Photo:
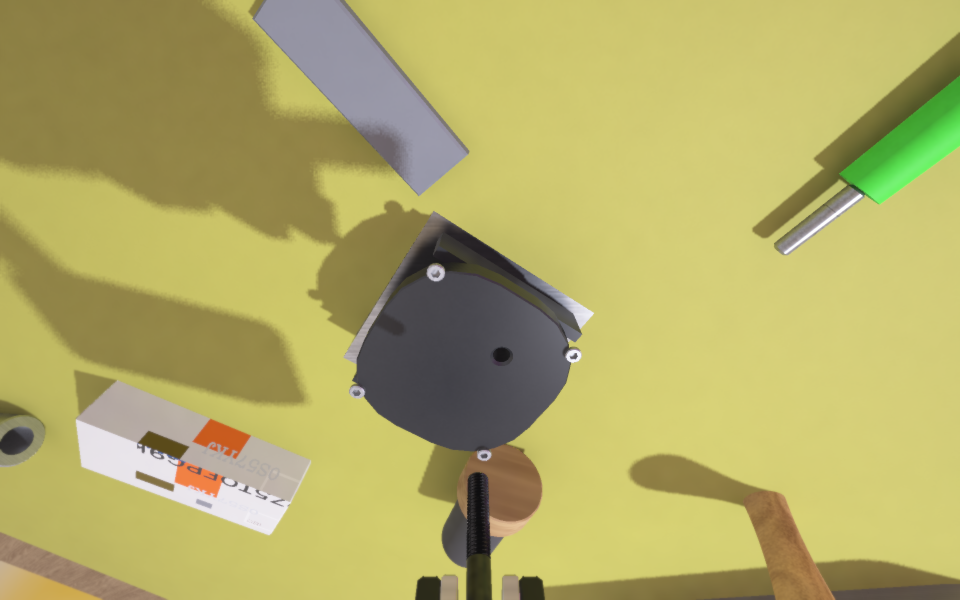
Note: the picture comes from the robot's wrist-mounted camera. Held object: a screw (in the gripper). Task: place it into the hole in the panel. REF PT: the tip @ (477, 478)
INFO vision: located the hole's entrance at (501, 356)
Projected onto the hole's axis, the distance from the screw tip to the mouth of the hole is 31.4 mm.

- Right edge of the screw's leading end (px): (488, 478)
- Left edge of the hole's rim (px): (492, 356)
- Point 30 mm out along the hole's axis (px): (508, 445)
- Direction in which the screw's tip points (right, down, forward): [-0.01, -0.47, 0.88]
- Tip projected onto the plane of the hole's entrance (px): (478, 379)
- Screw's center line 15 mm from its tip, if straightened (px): (477, 555)
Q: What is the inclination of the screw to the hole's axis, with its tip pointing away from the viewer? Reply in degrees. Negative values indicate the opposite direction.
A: -3
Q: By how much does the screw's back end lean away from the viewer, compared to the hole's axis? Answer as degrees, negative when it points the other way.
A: +3
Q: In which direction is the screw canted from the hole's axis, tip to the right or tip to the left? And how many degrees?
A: 1° left
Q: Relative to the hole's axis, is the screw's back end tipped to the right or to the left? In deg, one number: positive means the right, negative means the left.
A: +1
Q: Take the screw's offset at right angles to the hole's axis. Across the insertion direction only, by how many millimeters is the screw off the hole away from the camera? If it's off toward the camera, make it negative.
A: +7 mm
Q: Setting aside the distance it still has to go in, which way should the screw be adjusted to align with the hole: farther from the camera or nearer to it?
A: Nearer
